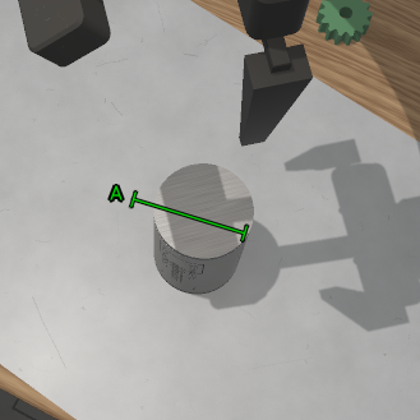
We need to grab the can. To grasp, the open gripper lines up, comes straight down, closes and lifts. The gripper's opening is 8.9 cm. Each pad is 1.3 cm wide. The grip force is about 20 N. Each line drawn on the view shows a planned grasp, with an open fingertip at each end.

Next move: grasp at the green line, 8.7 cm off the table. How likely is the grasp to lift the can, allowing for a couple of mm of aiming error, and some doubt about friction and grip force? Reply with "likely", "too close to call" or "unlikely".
unlikely
